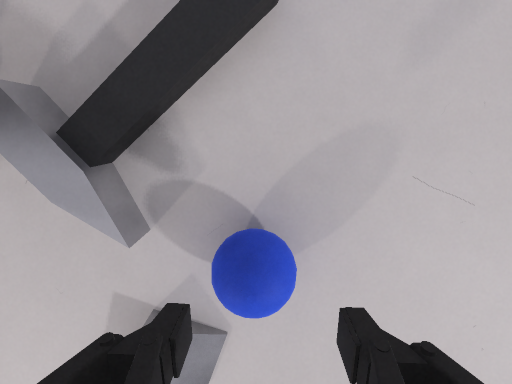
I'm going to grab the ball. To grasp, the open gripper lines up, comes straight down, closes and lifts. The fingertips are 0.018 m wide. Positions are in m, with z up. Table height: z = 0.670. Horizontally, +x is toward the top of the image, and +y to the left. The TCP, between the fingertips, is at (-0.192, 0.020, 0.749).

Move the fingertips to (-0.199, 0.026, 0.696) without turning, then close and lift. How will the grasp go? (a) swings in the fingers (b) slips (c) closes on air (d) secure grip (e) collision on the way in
d

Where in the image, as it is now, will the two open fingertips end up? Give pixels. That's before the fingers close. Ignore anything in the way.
(206, 269) and (304, 271)

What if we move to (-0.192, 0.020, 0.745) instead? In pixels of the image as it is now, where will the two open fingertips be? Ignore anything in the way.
(193, 315) and (335, 318)

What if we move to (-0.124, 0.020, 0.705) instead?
(206, 153) and (324, 153)

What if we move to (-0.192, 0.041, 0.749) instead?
(144, 319) and (288, 323)
